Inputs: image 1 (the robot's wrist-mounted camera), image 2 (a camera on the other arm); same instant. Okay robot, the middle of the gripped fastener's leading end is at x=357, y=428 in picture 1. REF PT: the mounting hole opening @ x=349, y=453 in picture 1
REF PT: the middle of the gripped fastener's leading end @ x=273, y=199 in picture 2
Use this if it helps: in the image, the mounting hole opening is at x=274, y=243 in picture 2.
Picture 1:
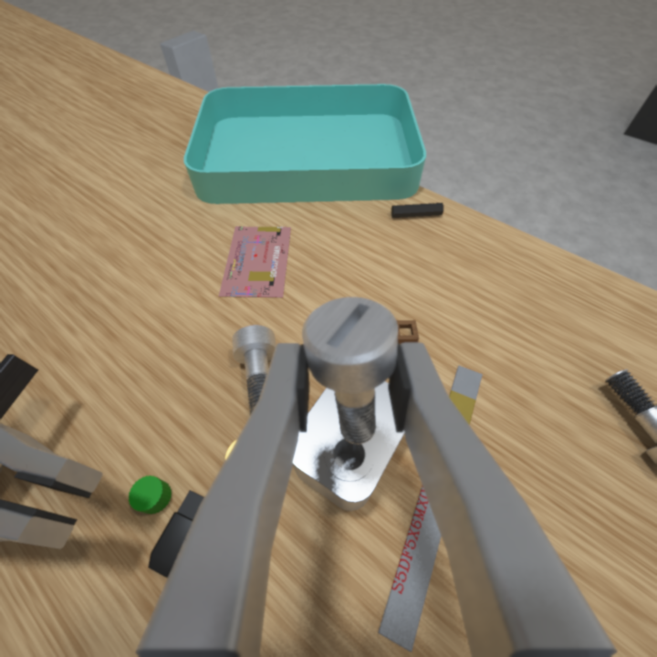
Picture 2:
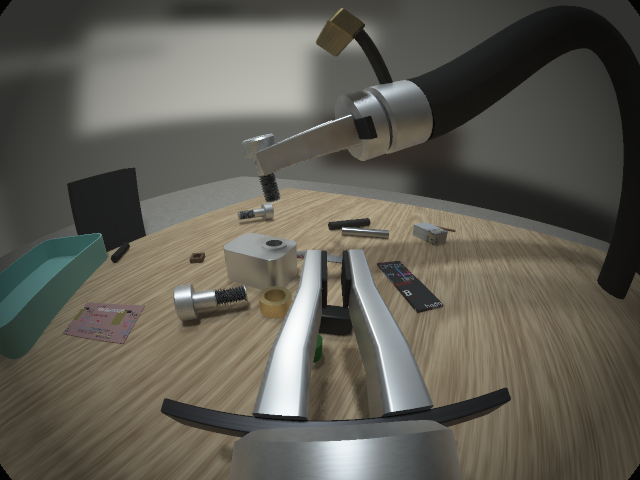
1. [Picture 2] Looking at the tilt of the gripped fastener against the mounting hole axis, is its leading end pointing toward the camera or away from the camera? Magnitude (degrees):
Away, 6°
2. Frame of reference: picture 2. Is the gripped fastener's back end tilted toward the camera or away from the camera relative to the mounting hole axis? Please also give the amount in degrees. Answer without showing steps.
Toward, 6°
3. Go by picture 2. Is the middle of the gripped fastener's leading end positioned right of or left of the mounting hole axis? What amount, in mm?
Right, 0.6 mm
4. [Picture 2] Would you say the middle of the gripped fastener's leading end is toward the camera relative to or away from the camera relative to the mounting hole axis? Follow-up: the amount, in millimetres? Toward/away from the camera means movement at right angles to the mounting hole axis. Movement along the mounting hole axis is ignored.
Away, 1.7 mm
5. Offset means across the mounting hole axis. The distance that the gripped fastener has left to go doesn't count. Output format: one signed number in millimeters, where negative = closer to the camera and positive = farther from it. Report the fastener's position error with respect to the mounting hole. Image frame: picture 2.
1.7
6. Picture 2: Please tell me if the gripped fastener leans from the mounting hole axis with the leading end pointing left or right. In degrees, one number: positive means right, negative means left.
13
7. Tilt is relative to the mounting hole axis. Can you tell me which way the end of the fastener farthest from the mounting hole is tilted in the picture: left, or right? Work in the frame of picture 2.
Left
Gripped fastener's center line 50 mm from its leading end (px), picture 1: x=351, y=350
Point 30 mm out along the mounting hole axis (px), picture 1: x=352, y=437
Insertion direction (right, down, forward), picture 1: [0.01, 0.55, 0.84]
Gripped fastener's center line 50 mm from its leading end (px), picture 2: x=260, y=150
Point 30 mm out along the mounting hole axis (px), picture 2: x=272, y=215
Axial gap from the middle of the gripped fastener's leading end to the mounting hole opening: 45.3 mm
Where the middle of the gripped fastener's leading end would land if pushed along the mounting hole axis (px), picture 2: x=274, y=242
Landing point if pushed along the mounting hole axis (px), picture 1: x=352, y=454
